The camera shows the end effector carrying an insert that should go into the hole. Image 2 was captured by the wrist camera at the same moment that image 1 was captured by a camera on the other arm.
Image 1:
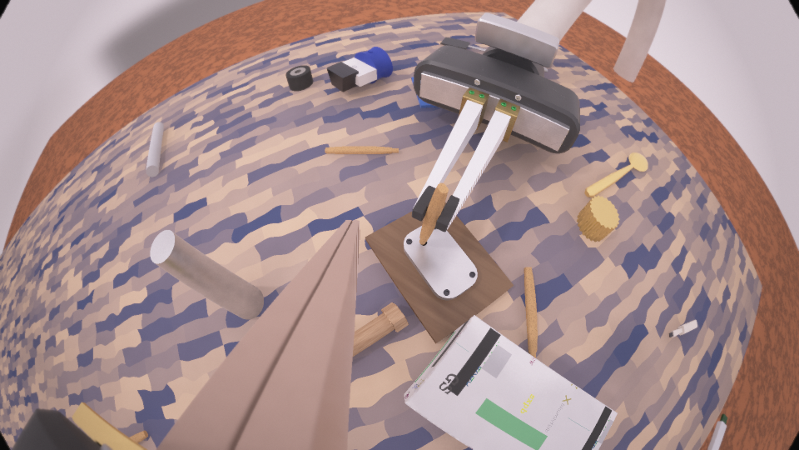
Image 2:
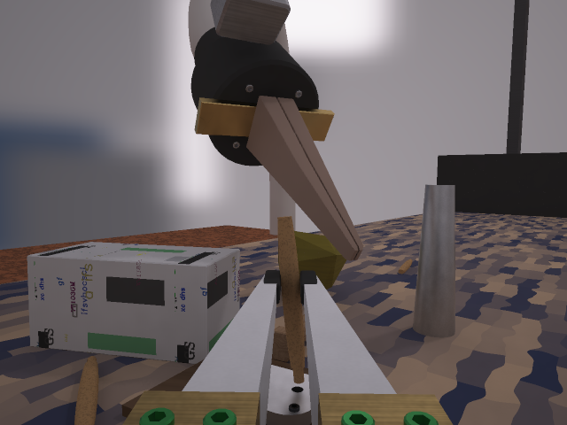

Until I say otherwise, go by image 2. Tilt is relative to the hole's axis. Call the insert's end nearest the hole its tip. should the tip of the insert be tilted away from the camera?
yes

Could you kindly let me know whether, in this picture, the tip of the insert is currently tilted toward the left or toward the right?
The tip is tilted toward the right.

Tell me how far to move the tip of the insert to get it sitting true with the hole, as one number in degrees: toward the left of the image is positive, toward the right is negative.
6°

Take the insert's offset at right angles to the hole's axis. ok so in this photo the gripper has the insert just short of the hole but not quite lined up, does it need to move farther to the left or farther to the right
farther to the left

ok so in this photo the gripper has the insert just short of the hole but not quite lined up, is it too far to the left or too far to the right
too far to the right
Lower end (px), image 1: (422, 241)
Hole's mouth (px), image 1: (423, 242)
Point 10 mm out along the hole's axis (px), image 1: (424, 235)
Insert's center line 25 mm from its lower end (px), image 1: (428, 225)
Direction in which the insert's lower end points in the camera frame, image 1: [-0.07, 0.42, 0.91]
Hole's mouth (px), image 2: (297, 389)
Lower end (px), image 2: (299, 381)
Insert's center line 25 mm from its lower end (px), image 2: (293, 318)
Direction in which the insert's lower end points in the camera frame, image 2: [0.09, 1.00, 0.04]
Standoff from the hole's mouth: 2.6 mm
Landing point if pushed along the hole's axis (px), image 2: (299, 387)
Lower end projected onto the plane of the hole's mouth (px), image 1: (422, 243)

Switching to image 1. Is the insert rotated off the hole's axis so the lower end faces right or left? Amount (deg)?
5 degrees left

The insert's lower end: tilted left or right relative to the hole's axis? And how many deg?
5 degrees left

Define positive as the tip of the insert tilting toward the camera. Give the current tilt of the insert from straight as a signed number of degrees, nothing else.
-4

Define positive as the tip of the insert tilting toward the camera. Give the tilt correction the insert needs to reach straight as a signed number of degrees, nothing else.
4
